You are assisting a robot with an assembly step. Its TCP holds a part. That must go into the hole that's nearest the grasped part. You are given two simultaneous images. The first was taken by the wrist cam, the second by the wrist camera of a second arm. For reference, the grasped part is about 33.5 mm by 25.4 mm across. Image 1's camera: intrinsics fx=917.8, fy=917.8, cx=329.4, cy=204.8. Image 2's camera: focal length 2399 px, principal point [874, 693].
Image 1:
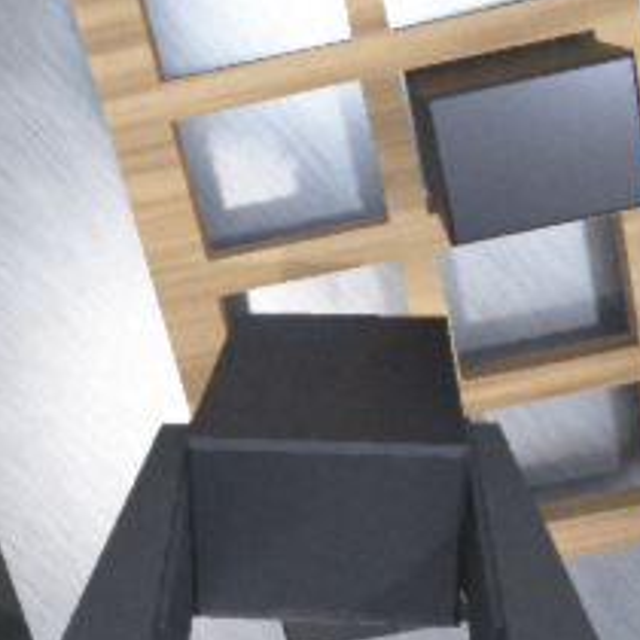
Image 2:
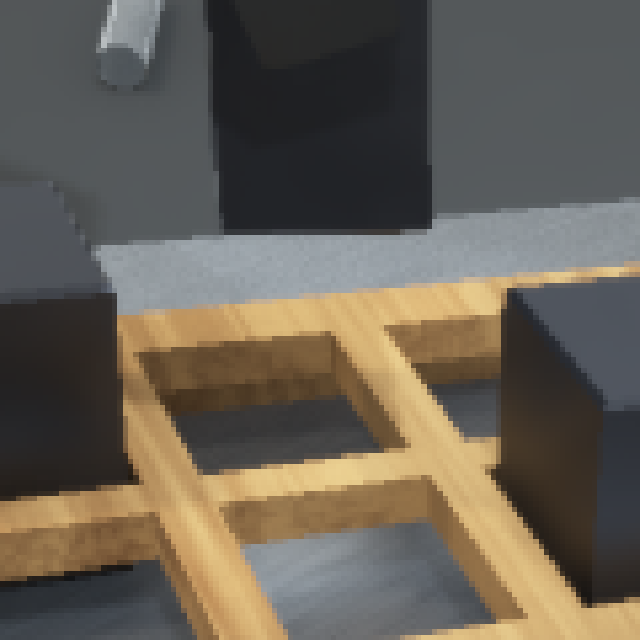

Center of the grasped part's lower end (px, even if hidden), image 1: [341, 383]
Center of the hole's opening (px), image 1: [322, 344]
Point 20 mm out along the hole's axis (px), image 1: [321, 388]
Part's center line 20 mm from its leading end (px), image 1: [334, 447]
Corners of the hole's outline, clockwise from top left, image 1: [216, 297], [398, 259], [425, 389], [250, 424]
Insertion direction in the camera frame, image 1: [0.00, -0.25, 0.97]
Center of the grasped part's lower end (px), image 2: [317, 190]
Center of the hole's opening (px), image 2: [269, 399]
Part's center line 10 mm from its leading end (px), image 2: [314, 114]
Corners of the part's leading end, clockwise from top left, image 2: [218, 150], [397, 149], [422, 233], [229, 235]
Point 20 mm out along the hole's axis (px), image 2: [266, 264]
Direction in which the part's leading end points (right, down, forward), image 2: [-0.08, 0.85, 0.51]
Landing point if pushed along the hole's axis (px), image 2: [320, 409]
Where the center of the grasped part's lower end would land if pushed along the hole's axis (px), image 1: [339, 313]

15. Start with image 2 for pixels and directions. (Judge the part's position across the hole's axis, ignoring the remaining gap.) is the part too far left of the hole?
no

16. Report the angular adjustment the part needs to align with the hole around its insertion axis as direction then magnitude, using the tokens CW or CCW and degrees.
CCW 12.4

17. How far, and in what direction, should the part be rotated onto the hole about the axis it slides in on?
12.4 degrees counterclockwise

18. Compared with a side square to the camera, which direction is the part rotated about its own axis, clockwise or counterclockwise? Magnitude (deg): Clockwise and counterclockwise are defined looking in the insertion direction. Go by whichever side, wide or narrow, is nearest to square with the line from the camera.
3.4° counterclockwise

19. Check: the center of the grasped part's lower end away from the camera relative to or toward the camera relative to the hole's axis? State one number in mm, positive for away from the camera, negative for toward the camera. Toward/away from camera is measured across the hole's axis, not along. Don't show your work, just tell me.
-2.9

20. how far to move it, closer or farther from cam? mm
farther, 2.9 mm

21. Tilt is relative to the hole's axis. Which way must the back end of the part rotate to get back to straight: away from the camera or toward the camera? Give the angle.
Toward the camera, 3.3°

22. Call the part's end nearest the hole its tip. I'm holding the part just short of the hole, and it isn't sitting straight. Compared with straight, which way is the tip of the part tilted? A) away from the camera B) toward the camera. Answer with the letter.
B

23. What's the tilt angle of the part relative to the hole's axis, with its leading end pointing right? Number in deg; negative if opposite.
+1.2
